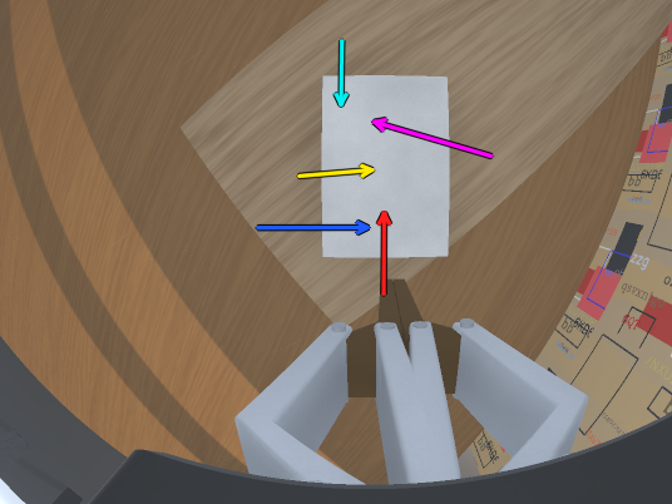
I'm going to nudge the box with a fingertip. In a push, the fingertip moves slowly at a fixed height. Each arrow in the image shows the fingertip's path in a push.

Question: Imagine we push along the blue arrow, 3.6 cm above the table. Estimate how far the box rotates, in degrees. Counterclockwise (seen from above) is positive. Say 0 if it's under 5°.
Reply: 21
